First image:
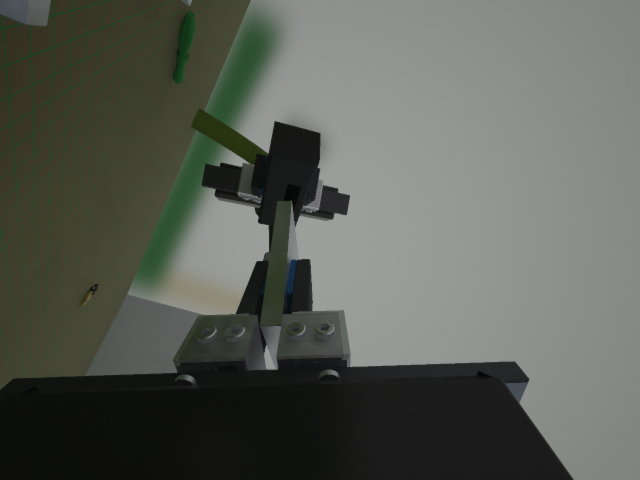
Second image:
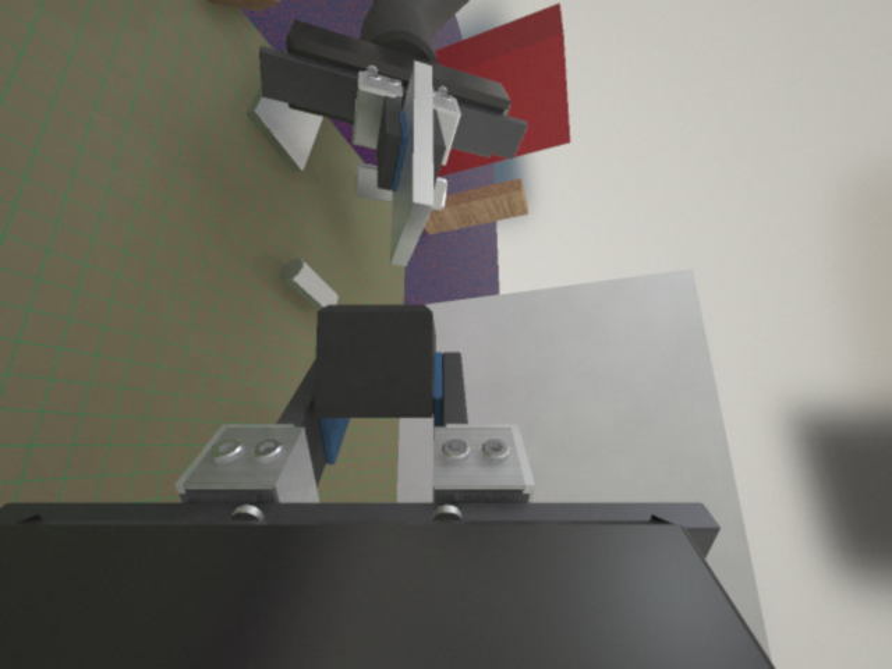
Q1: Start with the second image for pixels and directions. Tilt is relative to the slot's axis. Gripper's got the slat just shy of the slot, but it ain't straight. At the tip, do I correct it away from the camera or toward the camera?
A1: Away
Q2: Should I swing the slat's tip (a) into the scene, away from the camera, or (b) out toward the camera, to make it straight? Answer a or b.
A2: a
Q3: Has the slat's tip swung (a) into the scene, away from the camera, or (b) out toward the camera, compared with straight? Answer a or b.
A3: b
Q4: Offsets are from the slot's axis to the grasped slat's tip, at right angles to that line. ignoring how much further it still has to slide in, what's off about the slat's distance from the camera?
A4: it's too far
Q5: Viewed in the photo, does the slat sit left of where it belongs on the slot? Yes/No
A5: No
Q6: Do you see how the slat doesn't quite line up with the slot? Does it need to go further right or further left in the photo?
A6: It needs to go further left.
